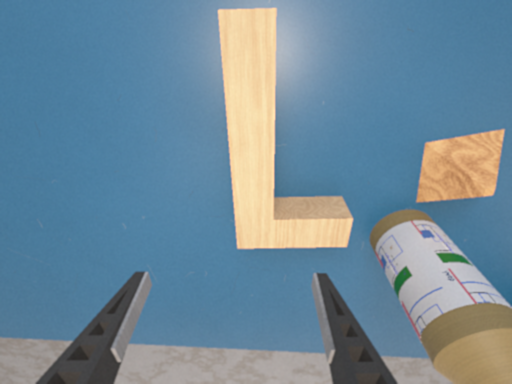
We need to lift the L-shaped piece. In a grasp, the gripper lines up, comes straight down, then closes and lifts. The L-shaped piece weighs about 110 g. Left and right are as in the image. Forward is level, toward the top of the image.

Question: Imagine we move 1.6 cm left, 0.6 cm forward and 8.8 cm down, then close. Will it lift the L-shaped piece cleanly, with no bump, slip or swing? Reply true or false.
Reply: false

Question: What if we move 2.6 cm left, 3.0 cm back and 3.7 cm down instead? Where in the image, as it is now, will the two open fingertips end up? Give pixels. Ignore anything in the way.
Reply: (139, 261) and (253, 262)

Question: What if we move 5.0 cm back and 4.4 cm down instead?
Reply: (188, 275) and (292, 276)

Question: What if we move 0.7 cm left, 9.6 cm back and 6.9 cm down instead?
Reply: (194, 288) and (276, 289)

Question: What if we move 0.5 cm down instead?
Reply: (154, 268) and (310, 269)

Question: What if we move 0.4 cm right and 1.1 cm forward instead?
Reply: (154, 260) and (325, 261)

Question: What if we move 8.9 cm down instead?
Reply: (192, 177) and (290, 178)

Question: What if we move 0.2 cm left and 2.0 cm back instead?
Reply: (154, 307) and (302, 308)

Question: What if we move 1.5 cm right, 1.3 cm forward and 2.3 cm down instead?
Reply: (192, 222) and (337, 223)
